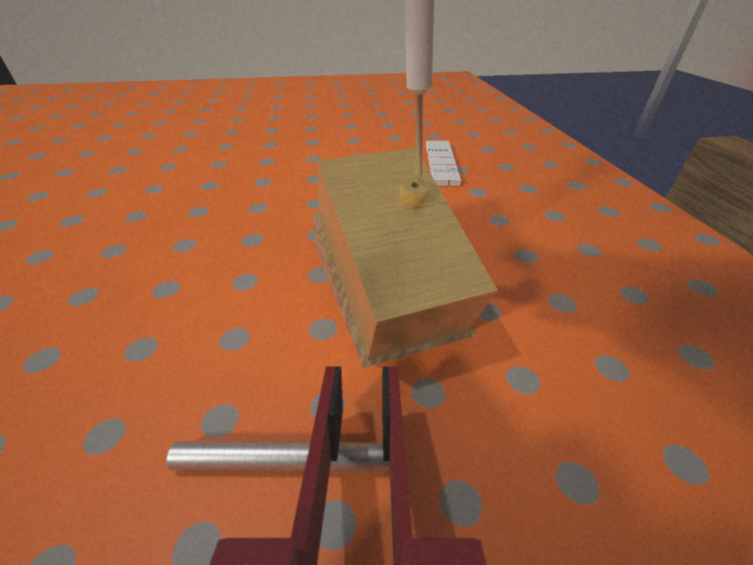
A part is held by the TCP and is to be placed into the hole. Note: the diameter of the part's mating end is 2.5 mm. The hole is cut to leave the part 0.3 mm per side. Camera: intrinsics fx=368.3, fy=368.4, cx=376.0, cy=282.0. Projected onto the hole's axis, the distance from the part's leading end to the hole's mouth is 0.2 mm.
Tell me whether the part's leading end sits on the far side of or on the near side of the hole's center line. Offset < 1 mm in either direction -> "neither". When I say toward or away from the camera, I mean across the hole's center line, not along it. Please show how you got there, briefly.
Tip at (418, 182), hole at (415, 185)
Gap along the axis ≈ 0.2 mm
Pushed straight in, it lands at (418, 182)
Its miss has a component of 3.3 px to the far side
Scale that way ≈ 1.73 px/mm
Offset = 3.3 / 1.73 = 1.9 mm
Answer: far side

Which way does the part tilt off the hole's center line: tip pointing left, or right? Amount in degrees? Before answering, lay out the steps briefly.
Tip at (418, 182)
50 mm back along its center line: (419, 32)
If it were straight, that would be at (454, 46)
The difference has a component of 38.6 px left
At about 3.45 px/mm, that's 38.6 / 3.45 = 11.2 mm
Its rear end leans asin(11.2 / 50) = 13° that way, so its tip points right
Answer: 13 degrees right

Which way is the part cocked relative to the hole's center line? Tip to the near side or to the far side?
near side

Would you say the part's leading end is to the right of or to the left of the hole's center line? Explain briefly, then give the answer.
Tip at (418, 182), hole at (415, 185)
Gap along the axis ≈ 0.2 mm
Pushed straight in, it lands at (418, 182)
Its miss has a component of 3.0 px right
Scale that way ≈ 2.54 px/mm
Offset = 3.0 / 2.54 = 1.2 mm
Answer: right

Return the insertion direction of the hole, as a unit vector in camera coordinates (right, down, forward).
[-0.11, 0.53, 0.84]

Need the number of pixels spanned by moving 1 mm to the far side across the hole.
1.7
